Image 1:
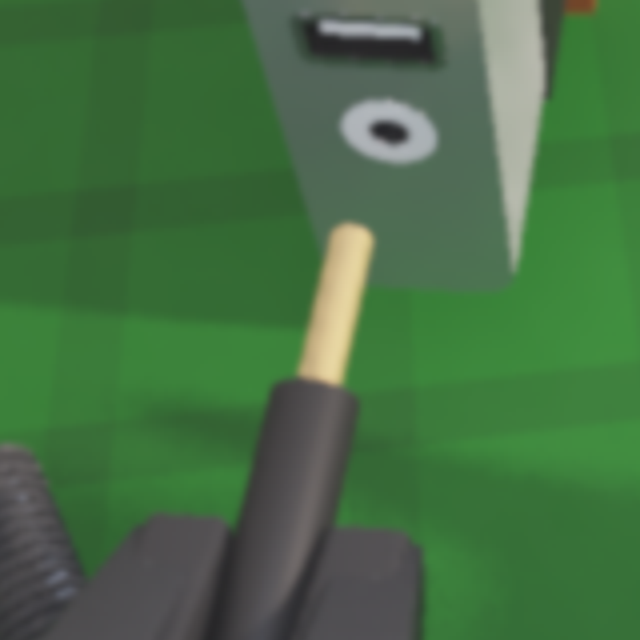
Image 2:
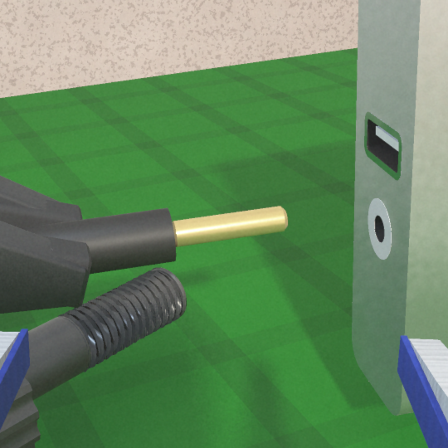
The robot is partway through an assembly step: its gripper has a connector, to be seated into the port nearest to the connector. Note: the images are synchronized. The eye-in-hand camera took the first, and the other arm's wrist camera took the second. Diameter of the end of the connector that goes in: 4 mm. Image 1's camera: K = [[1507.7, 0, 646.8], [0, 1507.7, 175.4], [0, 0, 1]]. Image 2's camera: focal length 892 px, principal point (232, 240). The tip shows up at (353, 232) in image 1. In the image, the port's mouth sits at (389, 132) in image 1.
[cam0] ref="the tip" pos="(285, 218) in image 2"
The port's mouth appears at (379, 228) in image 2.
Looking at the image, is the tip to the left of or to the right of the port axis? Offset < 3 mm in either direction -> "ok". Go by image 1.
ok
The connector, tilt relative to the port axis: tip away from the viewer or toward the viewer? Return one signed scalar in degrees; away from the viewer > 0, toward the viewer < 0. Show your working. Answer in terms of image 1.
If it were straight, the connector would be seen about 57° from end-on
It's seen about 58° from end-on
Its tail end leans 58 - 57 = 1° away from the viewer, so its tip points toward the viewer
Final answer: -1
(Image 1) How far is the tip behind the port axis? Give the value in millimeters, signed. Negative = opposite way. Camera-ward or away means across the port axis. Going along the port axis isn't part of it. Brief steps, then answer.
Image 1: tip at (353, 232), port at (389, 132)
Image 2: tip at (285, 218), port at (379, 228)
Let g be the gap along the axis, d the offset away from image 1's camera, and s the offset to the right in image 1
s ≈ -1.2 mm
In image 1 it looks 10.3 mm out along the axis: 0.8 g + 0.6 d = 10.3
In image 2 it looks -3.5 mm across the axis (down is positive): 0.76 d + 0.65 s = -3.5
Solving: g = 15.6 mm, d = -3.6 mm
Final answer: -3.6
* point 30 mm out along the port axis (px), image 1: (331, 382)
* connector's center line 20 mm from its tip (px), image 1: (310, 419)
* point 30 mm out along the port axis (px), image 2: (195, 252)
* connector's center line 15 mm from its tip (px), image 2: (190, 231)
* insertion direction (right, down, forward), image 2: [0.97, -0.12, 0.19]
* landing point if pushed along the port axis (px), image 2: (379, 206)
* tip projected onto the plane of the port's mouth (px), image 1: (382, 109)
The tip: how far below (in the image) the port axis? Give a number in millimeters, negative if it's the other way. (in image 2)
-3.5
